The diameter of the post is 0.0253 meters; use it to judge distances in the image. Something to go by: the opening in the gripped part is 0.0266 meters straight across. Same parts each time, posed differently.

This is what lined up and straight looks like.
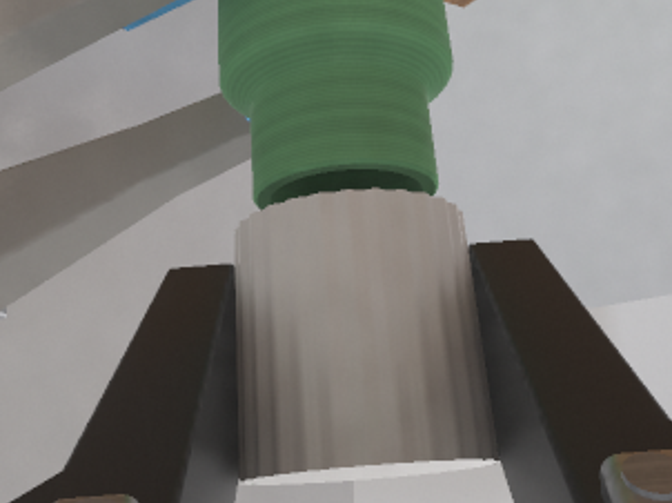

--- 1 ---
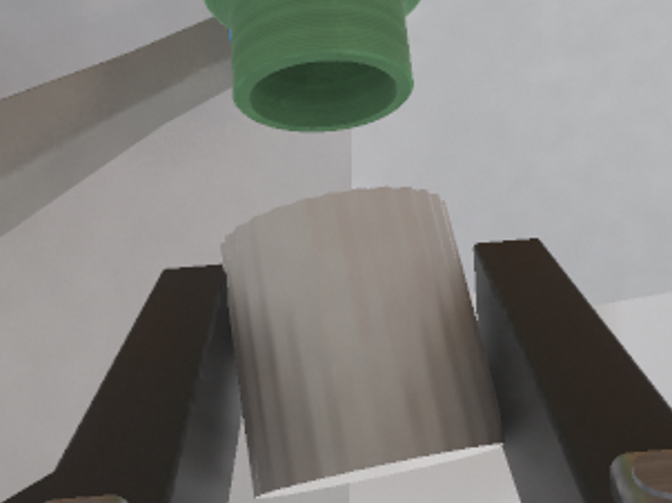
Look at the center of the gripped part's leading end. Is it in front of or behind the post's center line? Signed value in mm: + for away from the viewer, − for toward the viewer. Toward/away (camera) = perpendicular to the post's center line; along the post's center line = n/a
3.4
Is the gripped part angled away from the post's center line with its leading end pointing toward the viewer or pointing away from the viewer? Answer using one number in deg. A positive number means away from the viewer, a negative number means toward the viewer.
-0.4
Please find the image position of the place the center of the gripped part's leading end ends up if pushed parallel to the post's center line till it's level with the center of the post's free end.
(325, 107)
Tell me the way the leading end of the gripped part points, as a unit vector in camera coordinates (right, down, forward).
[-0.19, -0.87, 0.45]
